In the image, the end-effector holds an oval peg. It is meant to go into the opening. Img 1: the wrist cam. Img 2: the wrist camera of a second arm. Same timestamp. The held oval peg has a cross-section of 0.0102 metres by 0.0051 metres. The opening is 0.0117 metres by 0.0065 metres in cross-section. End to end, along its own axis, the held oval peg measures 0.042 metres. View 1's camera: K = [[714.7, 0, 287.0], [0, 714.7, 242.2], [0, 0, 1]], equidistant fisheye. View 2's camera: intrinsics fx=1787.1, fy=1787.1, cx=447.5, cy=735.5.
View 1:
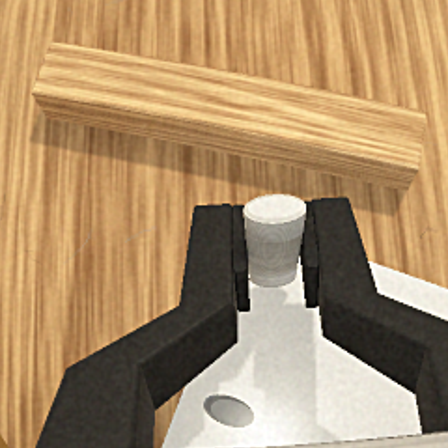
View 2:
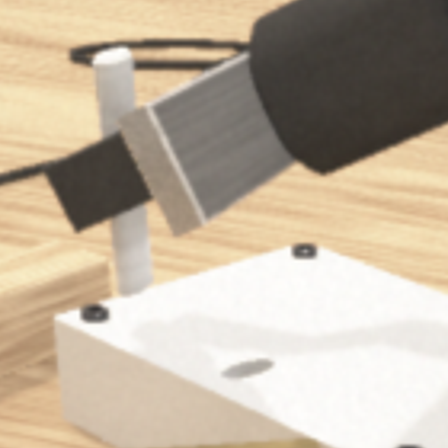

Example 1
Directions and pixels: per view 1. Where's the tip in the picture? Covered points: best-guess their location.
(272, 277)
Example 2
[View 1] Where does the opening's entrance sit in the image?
(228, 410)
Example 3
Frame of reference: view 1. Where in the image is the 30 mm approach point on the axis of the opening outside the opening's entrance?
(219, 404)
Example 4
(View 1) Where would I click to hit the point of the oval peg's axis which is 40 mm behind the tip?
(275, 211)
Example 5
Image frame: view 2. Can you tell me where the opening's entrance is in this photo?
(248, 368)
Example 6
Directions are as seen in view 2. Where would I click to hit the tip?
(135, 290)
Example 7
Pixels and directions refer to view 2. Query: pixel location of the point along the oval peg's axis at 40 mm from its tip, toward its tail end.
(112, 64)
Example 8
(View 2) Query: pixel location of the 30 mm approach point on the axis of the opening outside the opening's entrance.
(243, 200)
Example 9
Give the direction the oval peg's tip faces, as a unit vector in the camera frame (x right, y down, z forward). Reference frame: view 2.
[0.00, 0.84, 0.54]
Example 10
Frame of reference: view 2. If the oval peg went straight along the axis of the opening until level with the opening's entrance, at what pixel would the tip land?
(137, 322)
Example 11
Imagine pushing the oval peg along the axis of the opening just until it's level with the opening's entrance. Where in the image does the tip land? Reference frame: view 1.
(272, 283)
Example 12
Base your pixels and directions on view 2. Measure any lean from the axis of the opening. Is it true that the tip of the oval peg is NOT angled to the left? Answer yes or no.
yes
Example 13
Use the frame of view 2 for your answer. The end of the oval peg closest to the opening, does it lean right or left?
It leans right.
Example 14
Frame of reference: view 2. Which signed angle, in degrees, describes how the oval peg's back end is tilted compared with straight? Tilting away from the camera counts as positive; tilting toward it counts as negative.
+2°
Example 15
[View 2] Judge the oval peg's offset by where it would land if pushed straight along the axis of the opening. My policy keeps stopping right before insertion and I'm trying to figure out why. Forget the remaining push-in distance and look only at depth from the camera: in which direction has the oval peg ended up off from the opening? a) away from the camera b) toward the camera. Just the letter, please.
a
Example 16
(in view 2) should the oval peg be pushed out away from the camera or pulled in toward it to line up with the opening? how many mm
pulled in toward the camera, 23.1 mm
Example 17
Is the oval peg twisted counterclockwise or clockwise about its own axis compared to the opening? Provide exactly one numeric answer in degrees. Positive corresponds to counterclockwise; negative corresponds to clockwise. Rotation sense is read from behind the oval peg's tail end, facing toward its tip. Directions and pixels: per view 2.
24
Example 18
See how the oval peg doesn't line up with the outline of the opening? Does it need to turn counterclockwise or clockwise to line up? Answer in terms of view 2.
clockwise
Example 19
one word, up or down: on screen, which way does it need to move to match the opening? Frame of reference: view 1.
down
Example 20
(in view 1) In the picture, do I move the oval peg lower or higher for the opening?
Move it lower in the picture.
